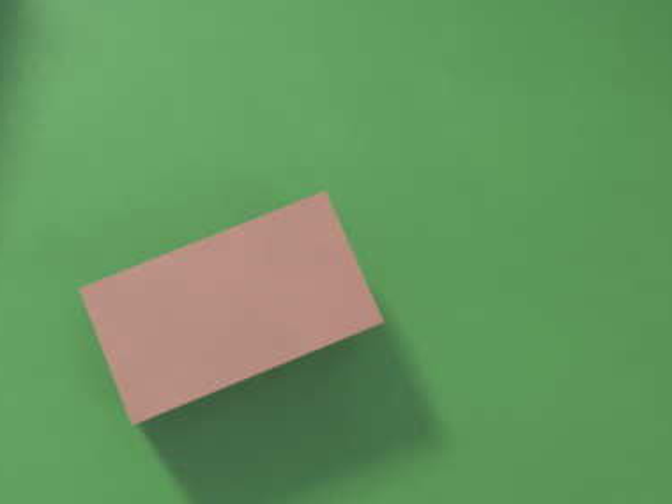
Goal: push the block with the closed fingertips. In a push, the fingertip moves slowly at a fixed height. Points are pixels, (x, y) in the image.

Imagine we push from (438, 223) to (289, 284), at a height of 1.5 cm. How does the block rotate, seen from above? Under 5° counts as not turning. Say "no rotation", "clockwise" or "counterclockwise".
no rotation
